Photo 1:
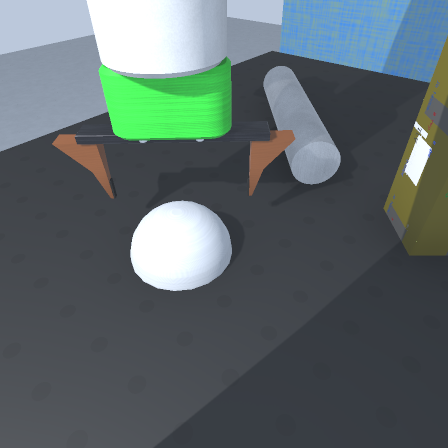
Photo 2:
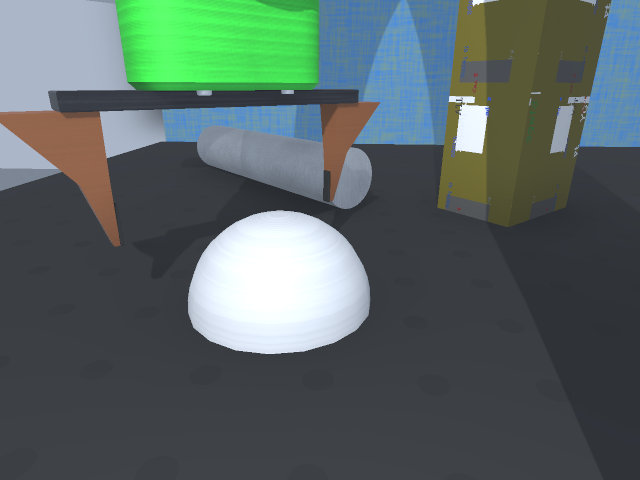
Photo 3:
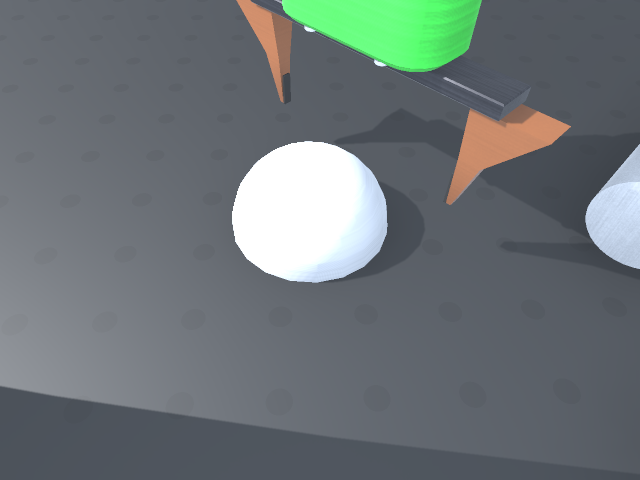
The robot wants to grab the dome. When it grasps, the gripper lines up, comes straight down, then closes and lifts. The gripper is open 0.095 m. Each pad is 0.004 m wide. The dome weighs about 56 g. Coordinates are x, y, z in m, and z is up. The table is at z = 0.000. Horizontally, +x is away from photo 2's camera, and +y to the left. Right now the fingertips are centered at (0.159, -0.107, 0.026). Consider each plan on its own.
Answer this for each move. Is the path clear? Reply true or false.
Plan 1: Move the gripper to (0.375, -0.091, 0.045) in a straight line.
false
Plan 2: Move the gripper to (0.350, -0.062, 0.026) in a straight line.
false
